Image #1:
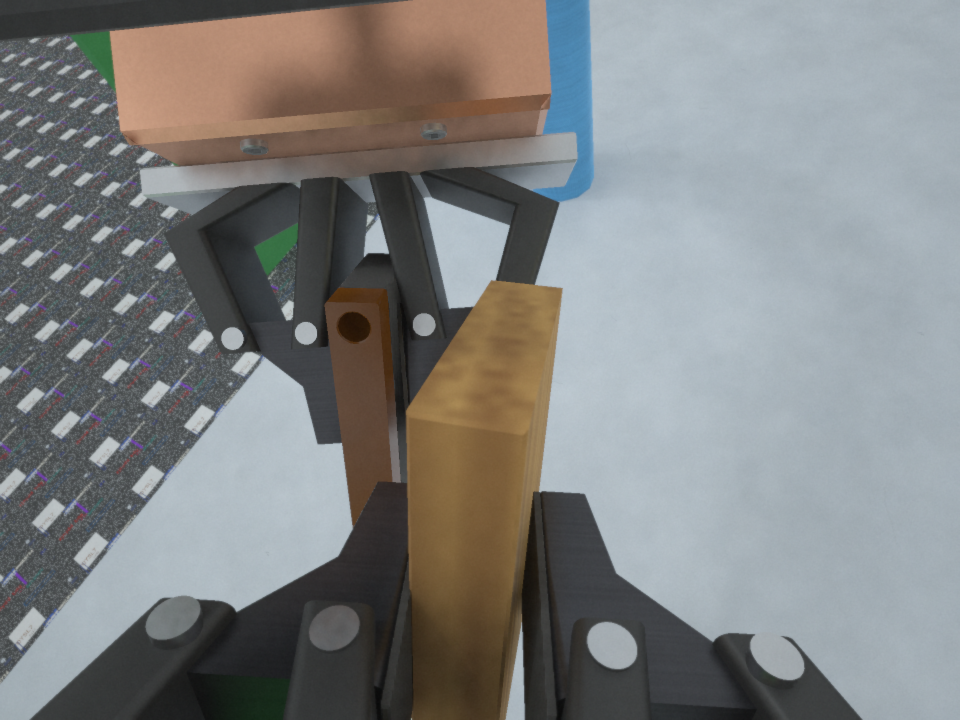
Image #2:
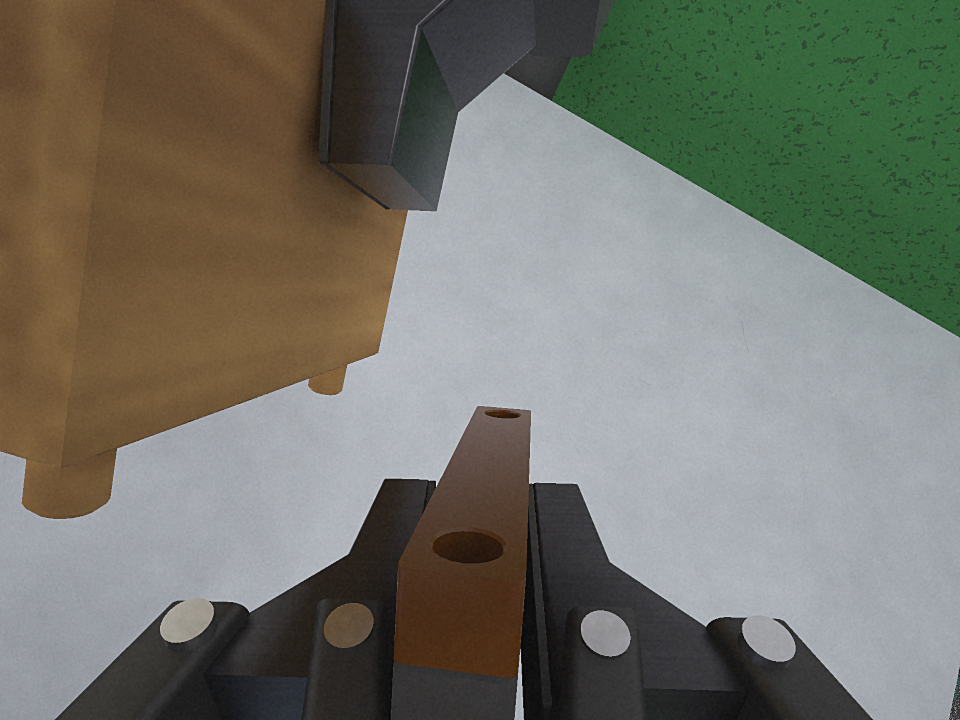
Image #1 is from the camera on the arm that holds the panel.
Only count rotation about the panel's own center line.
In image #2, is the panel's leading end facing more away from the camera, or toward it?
away

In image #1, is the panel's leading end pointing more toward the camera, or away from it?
away

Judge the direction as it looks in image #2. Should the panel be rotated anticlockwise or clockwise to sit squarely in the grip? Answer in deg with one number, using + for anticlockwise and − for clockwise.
0

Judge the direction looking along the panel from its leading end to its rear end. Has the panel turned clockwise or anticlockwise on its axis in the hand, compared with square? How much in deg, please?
0°
